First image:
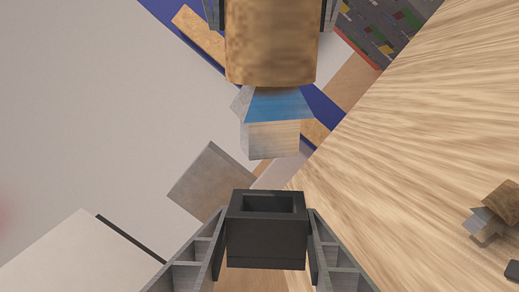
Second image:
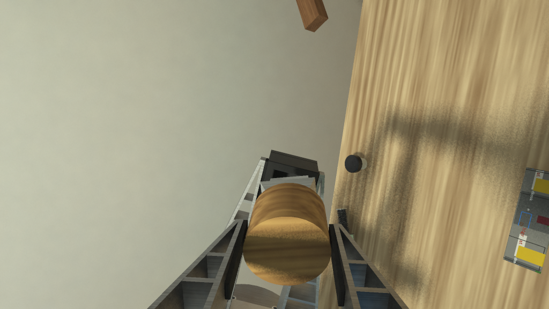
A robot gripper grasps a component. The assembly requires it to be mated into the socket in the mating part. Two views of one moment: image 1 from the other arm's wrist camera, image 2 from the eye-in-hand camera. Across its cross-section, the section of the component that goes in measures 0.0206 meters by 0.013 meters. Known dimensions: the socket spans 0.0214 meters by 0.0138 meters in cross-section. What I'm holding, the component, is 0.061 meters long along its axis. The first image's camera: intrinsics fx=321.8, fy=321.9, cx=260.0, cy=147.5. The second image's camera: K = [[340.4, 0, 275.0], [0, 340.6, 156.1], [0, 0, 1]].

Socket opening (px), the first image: [267, 202]
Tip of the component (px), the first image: [268, 152]
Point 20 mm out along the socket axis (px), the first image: [268, 156]
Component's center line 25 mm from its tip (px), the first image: [270, 91]
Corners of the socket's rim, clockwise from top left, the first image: [243, 193], [293, 195], [294, 212], [239, 210]
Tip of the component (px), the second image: [290, 187]
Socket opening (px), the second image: [288, 184]
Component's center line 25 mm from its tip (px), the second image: [289, 208]
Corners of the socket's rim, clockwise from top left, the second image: [274, 169], [308, 178], [302, 198], [269, 190]
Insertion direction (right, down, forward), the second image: [0.07, -0.29, 0.95]
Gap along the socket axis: 20 mm
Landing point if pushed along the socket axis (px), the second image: [291, 175]
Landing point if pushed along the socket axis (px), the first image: [267, 195]
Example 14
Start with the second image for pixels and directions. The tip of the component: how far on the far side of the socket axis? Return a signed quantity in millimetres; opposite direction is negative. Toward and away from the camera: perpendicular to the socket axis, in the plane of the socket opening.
-6
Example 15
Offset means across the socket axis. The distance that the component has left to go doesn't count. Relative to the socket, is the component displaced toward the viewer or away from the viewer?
Toward the viewer
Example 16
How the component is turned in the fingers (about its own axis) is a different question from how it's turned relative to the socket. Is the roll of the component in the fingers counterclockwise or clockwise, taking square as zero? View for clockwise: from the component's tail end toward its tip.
Counterclockwise
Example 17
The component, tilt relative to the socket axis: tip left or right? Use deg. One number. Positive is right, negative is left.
-0.1
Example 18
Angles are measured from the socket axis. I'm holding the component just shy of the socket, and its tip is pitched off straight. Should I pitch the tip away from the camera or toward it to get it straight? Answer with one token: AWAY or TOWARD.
AWAY
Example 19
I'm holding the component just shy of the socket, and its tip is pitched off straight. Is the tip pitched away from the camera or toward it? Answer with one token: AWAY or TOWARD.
TOWARD
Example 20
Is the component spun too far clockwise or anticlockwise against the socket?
anticlockwise
